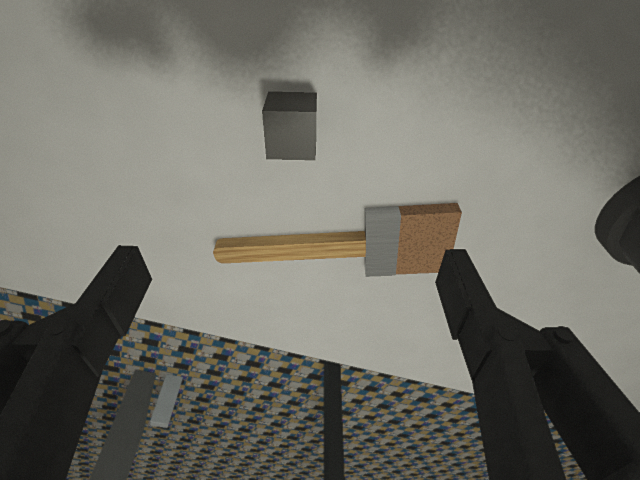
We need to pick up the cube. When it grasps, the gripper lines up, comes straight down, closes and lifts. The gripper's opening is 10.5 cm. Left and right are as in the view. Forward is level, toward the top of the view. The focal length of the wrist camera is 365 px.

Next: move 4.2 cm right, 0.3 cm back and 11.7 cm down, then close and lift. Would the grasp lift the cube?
No
